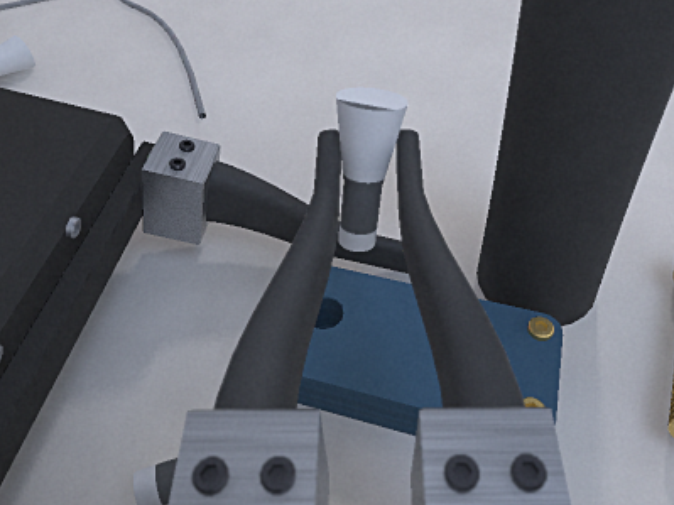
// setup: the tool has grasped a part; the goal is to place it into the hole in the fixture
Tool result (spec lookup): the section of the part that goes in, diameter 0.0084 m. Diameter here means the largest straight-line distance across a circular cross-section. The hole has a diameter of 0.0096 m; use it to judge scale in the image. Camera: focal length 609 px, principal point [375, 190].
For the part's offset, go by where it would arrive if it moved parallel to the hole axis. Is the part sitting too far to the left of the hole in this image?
No
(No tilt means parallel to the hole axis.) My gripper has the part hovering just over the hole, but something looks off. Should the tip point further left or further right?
Further right.
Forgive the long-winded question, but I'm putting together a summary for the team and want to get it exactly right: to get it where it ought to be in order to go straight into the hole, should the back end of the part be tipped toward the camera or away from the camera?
Toward
